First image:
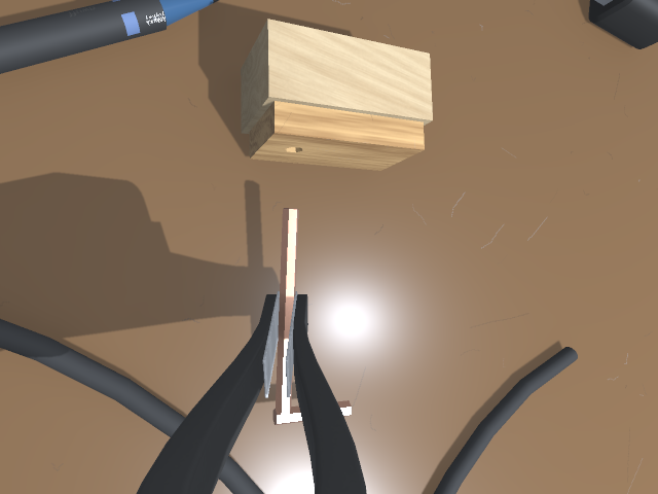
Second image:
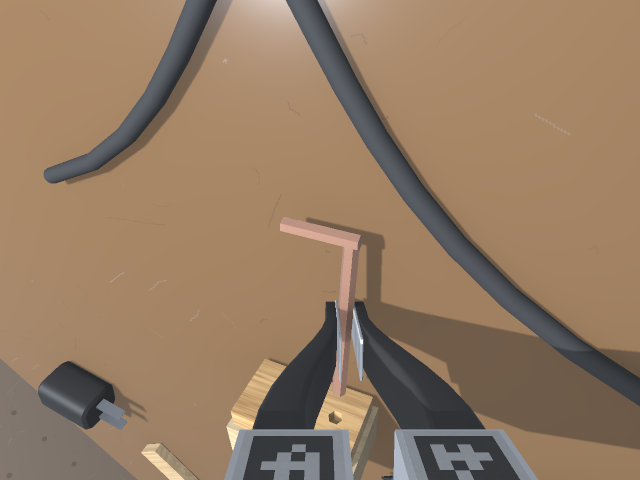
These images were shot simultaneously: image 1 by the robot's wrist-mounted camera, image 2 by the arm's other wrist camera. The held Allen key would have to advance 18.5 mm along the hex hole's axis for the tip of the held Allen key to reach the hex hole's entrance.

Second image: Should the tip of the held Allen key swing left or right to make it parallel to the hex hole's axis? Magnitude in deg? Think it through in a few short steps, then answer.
Tip at [338, 392]
50 mm back along its center line: [348, 277]
If it were straight, that would be at [338, 289]
The difference has a component of 10.3 px right
At about 3.36 px/mm, that's 10.3 / 3.36 = 3.1 mm
Its tail end leans asin(3.1 / 50) = 4° that way, so its tip points left
Final answer: right, 4°

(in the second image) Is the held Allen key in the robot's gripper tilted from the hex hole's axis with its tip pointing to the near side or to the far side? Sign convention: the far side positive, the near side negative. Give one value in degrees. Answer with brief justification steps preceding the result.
If it were straight, the held Allen key would be seen about 35° from end-on
It's seen about 42° from end-on
Its tail end leans 42 - 35 = 7° to the far side, so its tip points to the near side
Final answer: -7

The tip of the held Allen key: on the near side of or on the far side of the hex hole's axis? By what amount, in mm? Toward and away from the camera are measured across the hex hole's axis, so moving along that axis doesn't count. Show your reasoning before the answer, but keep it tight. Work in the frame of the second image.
The second image: tip at [338, 392], hex hole at [335, 417]
The first image: tip at [290, 208], hex hole at [294, 149]
Let g be the gap along the axis, d the offset away from the second image's camera, and s the offset to the right in the second image
s ≈ 1.3 mm
In the second image it looks 8.5 mm out along the axis: 0.53 g + 0.85 d - 0.01 s = 8.5
In the first image it looks 17.3 mm out along the axis: 0.96 g + 0.29 d + 0.01 s = 17.3
Solving: g = 18.5 mm, d = -1.5 mm
Final answer: near side, 1.5 mm

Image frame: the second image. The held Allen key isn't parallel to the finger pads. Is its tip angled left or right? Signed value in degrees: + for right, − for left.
-2
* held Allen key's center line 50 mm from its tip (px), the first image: [284, 373]
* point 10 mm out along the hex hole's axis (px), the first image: [294, 181]
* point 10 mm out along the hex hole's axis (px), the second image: [335, 402]
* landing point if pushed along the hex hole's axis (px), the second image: [338, 421]
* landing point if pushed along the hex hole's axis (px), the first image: [289, 148]
